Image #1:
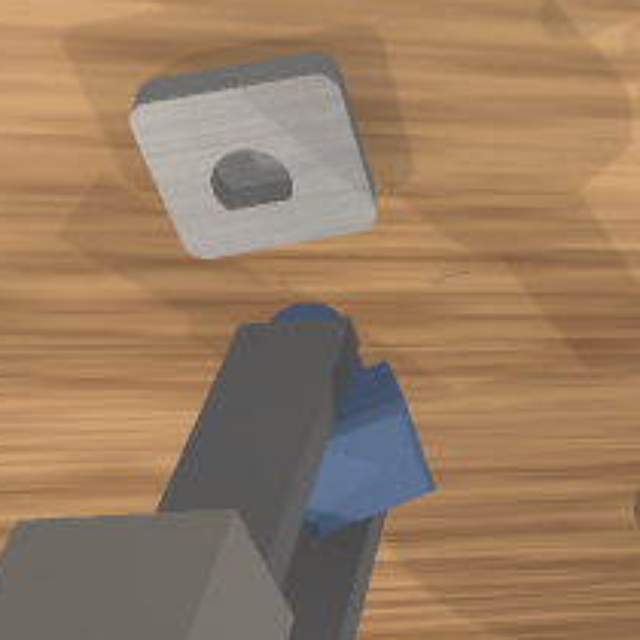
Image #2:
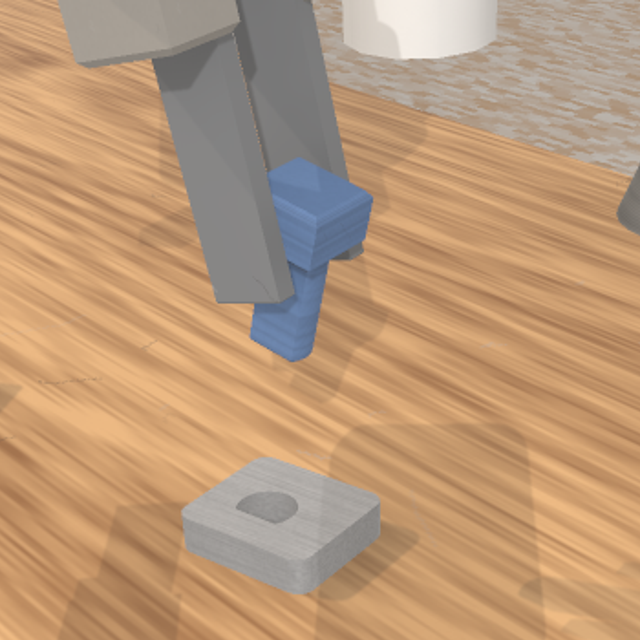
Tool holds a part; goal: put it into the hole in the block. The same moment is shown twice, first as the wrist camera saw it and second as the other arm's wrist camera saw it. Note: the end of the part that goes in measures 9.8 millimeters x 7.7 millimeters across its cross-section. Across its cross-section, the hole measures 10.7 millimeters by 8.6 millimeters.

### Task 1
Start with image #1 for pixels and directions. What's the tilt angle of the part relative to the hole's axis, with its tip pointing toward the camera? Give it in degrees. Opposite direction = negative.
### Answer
-6
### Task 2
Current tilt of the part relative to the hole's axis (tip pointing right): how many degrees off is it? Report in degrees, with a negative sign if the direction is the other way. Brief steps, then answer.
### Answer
Tip at (304, 335)
20 mm back along its center line: (344, 438)
If it were straight, that would be at (300, 452)
The difference has a component of 43.1 px right
At about 9.8 px/mm, that's 43.1 / 9.8 = 4.4 mm
Its rear end leans asin(4.4 / 20) = 13° that way, so its tip points left
=> -13
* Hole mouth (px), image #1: (252, 185)
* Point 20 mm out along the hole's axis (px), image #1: (243, 267)
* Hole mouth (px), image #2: (266, 507)
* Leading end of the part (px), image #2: (280, 345)
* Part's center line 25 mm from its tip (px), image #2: (306, 195)
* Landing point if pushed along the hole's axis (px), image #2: (291, 527)
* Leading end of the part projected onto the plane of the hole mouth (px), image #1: (310, 191)
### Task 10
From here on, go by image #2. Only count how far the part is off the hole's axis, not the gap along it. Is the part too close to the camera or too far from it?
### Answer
Too close
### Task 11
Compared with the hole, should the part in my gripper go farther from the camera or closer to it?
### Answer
It should go farther from the camera.
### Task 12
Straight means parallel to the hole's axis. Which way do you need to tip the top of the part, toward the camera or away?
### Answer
away
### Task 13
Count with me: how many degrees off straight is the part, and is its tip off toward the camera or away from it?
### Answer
9 degrees, away from the camera.
